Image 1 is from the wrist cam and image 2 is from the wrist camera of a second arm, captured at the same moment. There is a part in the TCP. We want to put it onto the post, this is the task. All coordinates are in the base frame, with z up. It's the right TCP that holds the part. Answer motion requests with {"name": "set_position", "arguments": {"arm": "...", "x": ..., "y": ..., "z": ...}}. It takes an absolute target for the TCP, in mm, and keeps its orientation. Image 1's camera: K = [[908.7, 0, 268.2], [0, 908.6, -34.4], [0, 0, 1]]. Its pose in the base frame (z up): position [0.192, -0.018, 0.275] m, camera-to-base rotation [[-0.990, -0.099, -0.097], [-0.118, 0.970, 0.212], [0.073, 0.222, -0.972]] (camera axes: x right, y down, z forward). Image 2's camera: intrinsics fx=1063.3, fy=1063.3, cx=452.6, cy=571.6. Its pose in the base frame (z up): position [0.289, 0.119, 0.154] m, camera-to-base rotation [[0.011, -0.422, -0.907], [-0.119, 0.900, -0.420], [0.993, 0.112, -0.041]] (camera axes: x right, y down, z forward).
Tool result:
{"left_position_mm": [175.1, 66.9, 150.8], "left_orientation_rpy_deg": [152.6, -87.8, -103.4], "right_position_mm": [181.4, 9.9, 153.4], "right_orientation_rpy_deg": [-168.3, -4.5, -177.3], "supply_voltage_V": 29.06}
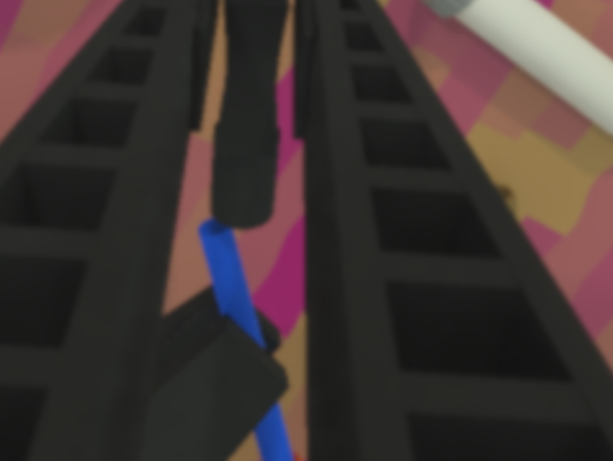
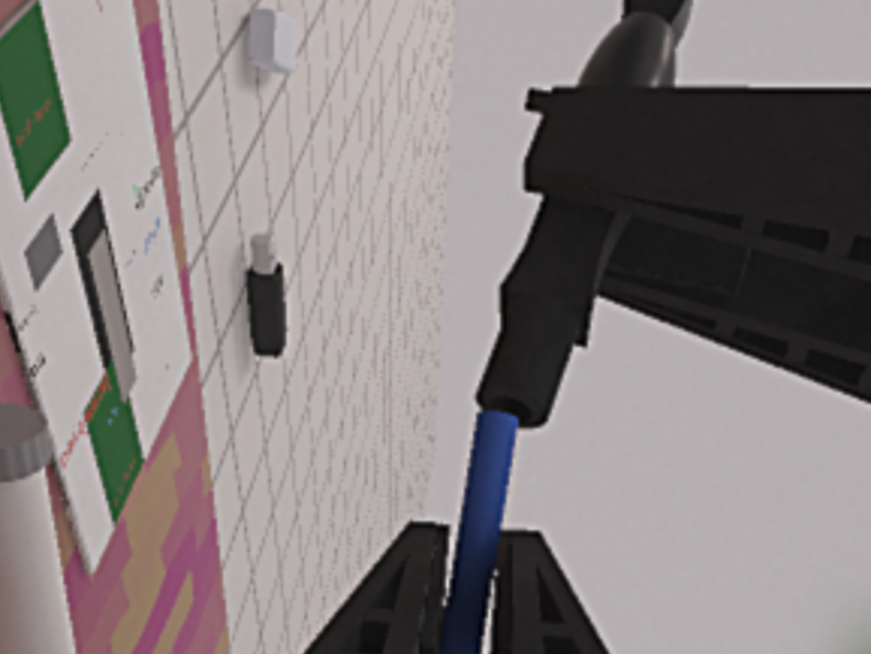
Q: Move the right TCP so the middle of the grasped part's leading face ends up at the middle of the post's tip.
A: {"name": "set_position", "arguments": {"arm": "right", "x": 185.0, "y": 13.6, "z": 152.0}}
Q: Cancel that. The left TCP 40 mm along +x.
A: {"name": "set_position", "arguments": {"arm": "left", "x": 215.1, "y": 66.9, "z": 150.8}}
